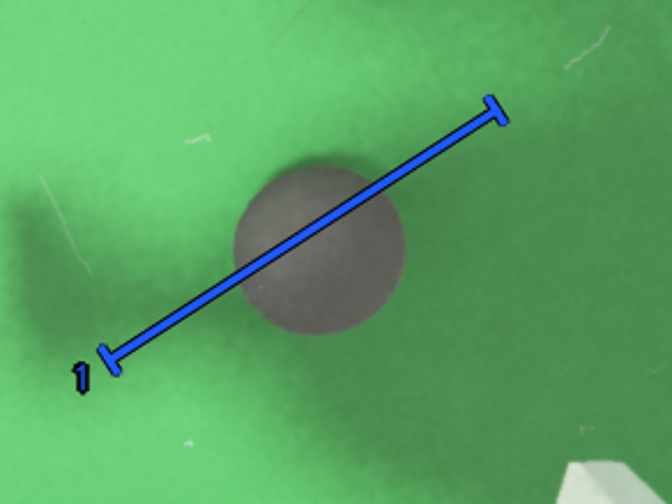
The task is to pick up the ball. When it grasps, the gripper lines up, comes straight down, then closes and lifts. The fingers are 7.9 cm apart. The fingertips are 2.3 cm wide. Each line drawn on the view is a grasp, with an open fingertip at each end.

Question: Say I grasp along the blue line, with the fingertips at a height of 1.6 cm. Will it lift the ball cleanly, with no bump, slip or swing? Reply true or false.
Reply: true
